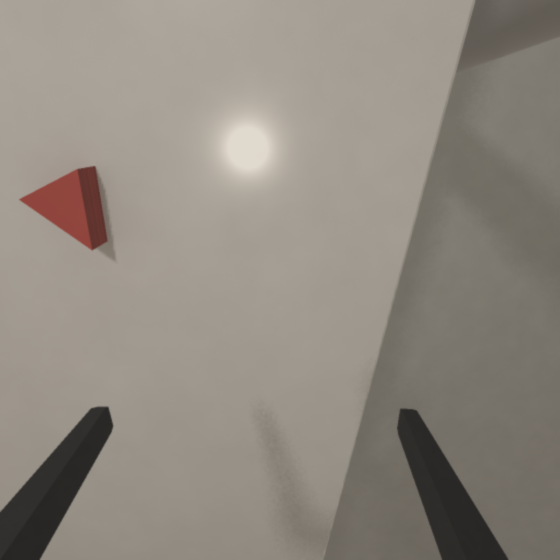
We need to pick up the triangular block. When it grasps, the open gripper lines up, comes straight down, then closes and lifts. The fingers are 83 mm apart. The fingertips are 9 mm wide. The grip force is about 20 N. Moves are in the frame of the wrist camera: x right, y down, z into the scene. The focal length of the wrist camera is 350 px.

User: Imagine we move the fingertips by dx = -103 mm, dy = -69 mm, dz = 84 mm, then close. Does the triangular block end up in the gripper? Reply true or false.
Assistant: false
